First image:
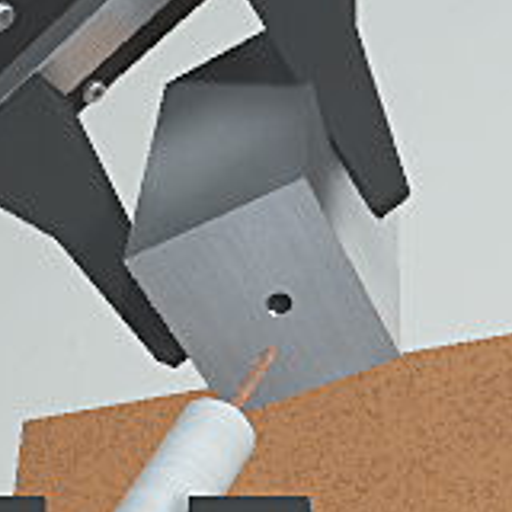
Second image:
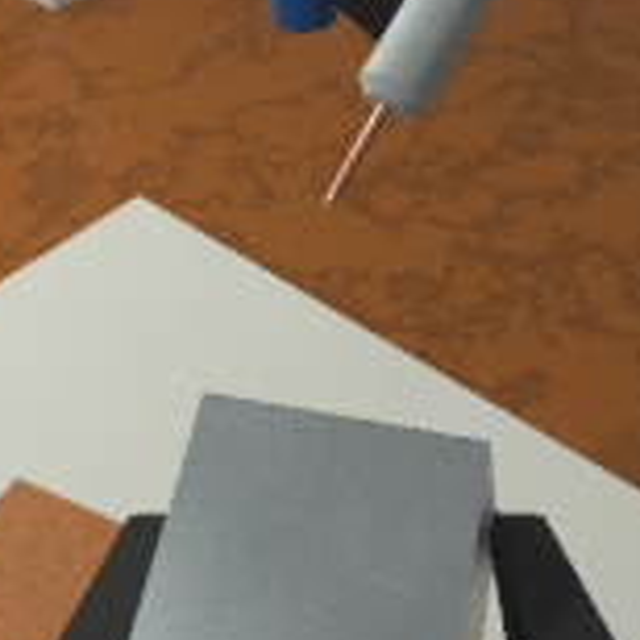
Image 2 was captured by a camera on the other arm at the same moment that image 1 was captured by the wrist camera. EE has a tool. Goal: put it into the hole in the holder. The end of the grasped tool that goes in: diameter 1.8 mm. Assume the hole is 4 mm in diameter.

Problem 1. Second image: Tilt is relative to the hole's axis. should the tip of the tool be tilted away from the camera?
no

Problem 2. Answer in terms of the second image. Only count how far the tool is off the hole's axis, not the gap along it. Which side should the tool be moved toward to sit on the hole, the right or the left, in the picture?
right

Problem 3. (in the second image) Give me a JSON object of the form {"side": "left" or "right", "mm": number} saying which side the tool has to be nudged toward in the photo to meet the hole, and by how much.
{"side": "right", "mm": 9}

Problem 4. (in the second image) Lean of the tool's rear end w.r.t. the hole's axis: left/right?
right

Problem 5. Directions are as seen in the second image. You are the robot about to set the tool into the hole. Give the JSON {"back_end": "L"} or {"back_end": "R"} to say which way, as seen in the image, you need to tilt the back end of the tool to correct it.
{"back_end": "L"}

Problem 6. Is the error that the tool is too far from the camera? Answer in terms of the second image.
No

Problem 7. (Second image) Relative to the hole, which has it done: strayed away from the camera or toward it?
toward
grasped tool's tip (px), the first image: (274, 343)
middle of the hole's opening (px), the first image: (279, 304)
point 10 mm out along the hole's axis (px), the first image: (276, 343)
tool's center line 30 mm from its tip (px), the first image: (178, 491)
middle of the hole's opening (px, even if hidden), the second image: (342, 461)
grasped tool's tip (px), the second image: (324, 210)
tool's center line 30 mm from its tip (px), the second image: (433, 25)
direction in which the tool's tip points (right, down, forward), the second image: [-0.49, 0.82, -0.31]
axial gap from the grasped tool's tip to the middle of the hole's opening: 0.028 m
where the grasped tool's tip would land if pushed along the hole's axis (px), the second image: (270, 420)
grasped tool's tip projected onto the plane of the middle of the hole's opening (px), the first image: (284, 230)
